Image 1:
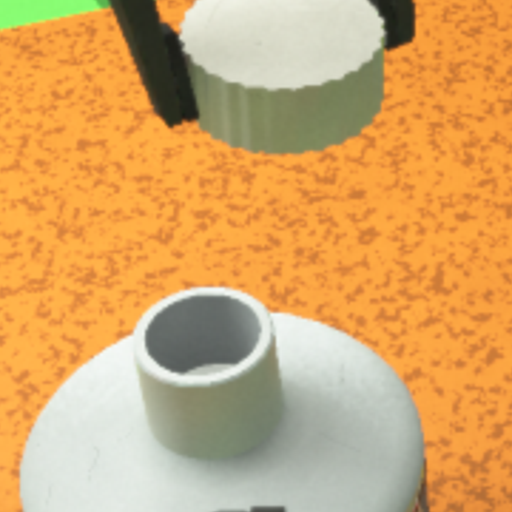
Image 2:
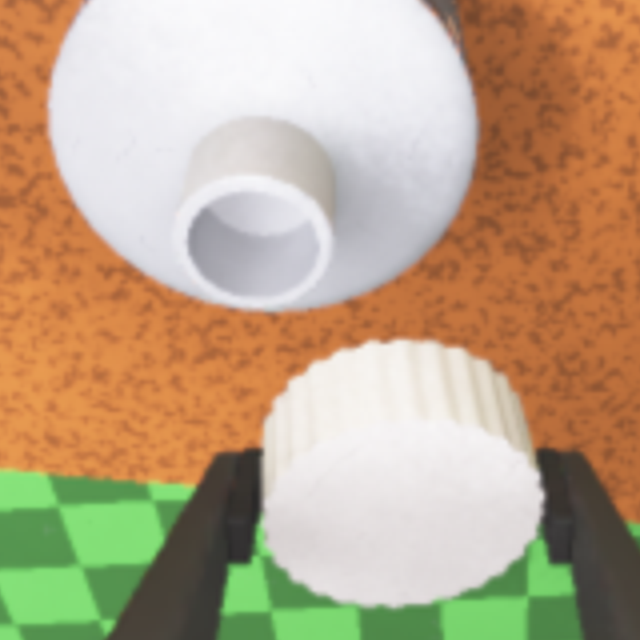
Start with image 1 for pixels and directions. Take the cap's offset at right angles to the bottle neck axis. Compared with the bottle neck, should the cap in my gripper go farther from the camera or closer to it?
It should go closer to the camera.

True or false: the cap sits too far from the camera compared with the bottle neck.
True

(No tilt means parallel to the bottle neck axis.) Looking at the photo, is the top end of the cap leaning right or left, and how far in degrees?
Right, 3°

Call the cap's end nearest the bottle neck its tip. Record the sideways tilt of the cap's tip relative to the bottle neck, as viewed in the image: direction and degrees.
Left, 3°

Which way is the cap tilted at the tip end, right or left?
Left

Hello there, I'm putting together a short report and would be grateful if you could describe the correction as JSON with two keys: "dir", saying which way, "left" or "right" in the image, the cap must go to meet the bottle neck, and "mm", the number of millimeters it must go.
{"dir": "left", "mm": 19.1}

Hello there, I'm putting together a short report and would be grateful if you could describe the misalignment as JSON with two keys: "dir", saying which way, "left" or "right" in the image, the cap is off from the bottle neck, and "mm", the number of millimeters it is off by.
{"dir": "right", "mm": 19.1}
